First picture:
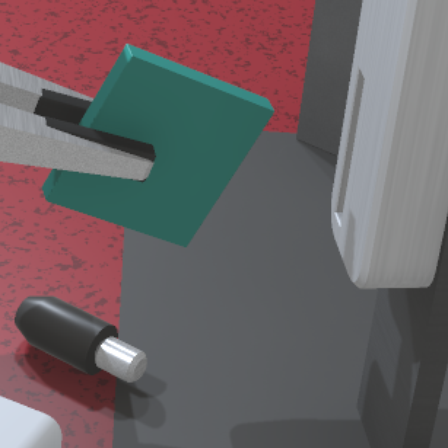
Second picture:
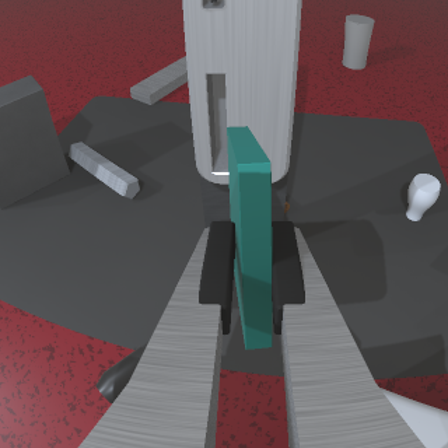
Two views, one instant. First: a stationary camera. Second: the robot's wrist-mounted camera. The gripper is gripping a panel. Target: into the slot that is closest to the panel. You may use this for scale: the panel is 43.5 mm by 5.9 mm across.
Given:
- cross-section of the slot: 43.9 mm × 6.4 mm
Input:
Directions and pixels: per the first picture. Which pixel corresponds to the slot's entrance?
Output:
(348, 148)

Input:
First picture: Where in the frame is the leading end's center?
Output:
(226, 174)

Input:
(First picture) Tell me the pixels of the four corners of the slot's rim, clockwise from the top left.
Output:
(358, 67), (364, 79), (340, 225), (334, 212)

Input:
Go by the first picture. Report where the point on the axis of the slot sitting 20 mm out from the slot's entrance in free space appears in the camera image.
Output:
(272, 148)

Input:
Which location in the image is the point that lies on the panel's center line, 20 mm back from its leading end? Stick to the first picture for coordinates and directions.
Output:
(159, 150)

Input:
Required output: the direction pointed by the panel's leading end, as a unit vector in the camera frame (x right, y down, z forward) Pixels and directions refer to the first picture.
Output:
[0.84, 0.29, 0.46]

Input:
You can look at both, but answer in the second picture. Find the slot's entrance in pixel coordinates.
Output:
(218, 128)

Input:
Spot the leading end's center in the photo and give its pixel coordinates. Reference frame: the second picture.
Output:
(239, 198)

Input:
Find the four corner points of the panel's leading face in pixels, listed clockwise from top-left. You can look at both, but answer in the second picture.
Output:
(226, 127), (247, 126), (251, 260), (232, 262)

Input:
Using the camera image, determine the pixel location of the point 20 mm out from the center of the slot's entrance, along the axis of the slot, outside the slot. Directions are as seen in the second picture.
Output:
(213, 164)

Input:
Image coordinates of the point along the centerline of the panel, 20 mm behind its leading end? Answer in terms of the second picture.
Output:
(246, 226)

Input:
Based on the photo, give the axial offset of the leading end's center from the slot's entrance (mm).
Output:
32.9

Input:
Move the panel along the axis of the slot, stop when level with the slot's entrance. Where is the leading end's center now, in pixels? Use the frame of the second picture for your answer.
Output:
(242, 133)

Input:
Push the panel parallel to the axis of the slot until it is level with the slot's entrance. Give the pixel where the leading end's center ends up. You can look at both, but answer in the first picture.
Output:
(355, 173)

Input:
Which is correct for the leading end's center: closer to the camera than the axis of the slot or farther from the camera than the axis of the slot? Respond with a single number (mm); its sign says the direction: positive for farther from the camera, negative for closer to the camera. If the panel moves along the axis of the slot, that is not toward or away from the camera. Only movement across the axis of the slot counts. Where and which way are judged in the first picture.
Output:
-6.1

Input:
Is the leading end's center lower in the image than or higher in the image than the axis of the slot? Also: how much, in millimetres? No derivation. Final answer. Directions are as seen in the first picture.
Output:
6.5 mm lower

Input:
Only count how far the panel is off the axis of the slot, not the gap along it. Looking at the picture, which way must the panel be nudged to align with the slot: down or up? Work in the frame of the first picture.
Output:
Up

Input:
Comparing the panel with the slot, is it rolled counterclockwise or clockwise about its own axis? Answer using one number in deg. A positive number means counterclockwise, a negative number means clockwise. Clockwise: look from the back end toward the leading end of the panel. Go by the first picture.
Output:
1

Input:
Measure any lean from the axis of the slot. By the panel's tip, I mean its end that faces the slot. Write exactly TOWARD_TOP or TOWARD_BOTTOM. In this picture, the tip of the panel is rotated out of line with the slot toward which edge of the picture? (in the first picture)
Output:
TOWARD_BOTTOM

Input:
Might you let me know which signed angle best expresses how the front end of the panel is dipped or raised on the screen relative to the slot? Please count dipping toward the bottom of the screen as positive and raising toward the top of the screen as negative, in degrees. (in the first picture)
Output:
+18°

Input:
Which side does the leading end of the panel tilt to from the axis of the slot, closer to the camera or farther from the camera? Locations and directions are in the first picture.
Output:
Farther
